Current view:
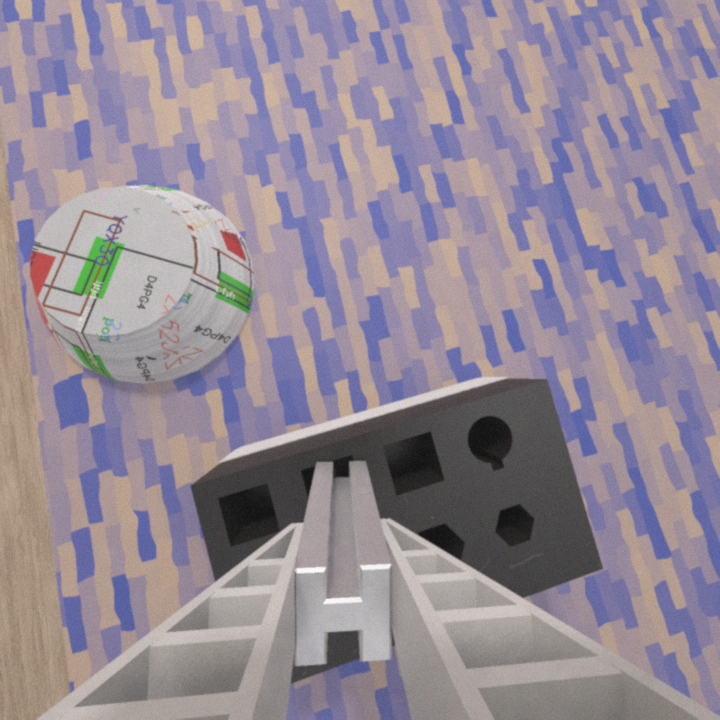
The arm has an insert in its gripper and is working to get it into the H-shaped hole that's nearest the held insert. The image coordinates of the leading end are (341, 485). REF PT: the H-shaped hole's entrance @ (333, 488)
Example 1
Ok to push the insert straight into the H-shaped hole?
Not yet. Tilt the insert's back end 4 degrees closer to the camera, pivoting on its leading end. Twist it 15 degrees counterclockwise, as seen from its back end. Shift the insert 3.1 mm left and 1.3 mm farther from the camera. Then slide it straight in.
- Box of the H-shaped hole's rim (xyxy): [302, 456, 364, 521]
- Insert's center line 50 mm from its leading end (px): (342, 572)
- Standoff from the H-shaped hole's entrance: 0.9 mm
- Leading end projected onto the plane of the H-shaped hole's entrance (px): (341, 484)
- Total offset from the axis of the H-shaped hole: 3.4 mm
